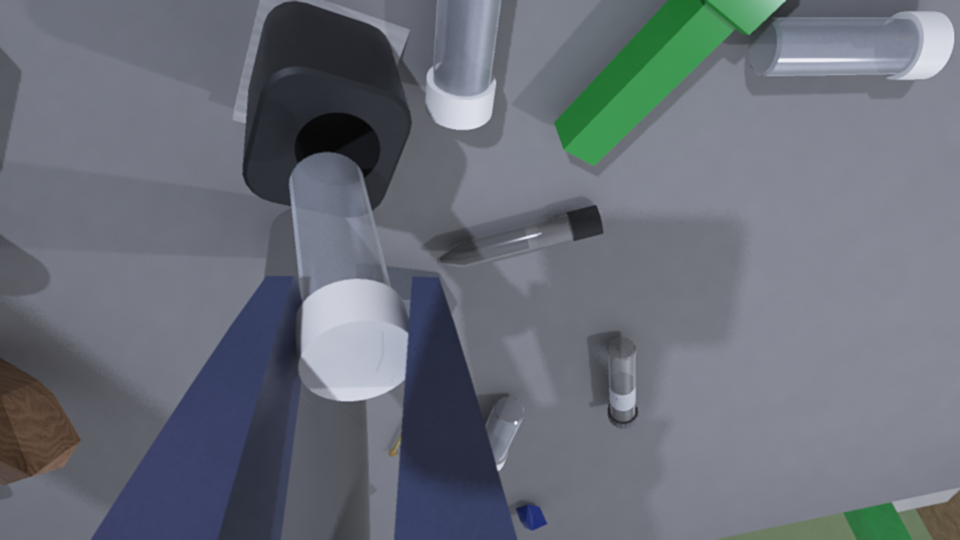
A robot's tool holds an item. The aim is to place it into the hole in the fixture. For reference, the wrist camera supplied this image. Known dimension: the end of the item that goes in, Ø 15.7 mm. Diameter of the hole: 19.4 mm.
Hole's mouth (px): [338, 150]
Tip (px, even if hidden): [326, 181]
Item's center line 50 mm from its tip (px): [356, 350]
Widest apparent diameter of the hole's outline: 86 px
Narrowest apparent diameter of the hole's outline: 73 px
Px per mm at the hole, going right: 4.4
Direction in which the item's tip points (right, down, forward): [-0.26, -0.64, 0.72]
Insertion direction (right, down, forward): [-0.22, -0.65, 0.73]
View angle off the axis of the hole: 31 degrees
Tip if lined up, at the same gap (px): [341, 177]
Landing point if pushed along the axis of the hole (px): [324, 154]

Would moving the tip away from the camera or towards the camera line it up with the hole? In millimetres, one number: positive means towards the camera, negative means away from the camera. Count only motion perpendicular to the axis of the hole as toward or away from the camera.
0.7

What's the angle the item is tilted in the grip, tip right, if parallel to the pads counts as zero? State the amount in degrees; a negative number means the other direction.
-13

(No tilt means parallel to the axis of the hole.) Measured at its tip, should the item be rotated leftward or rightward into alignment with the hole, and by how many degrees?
Rightward, 3°

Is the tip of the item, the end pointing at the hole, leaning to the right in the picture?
No

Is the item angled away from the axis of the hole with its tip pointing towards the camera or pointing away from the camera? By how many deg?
0 degrees
